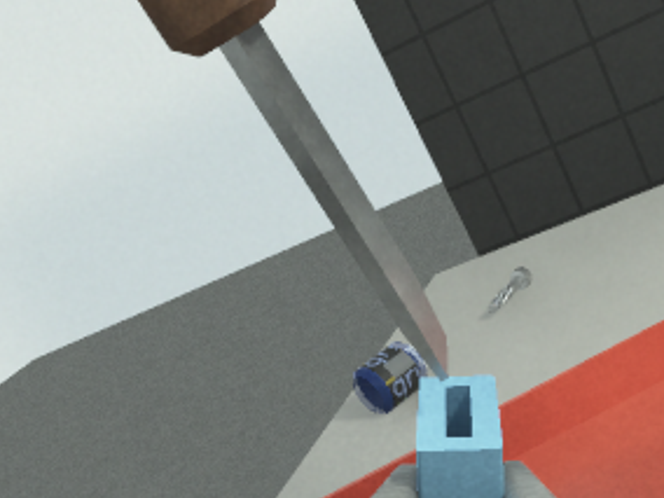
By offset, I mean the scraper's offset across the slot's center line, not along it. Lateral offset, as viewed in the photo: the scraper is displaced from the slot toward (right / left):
Left

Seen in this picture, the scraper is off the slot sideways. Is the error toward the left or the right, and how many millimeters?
Toward the left, 2 mm

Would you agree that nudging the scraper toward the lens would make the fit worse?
No

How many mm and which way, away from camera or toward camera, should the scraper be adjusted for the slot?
2 mm toward the camera.

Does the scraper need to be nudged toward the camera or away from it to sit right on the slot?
Toward it

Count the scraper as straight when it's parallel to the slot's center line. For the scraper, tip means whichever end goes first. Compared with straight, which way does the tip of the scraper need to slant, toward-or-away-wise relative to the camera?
Toward the camera

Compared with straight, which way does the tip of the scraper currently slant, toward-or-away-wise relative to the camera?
Away from the camera

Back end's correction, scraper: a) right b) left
a

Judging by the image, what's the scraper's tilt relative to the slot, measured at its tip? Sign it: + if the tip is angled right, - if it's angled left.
27°

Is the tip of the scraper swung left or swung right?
It's swung right.
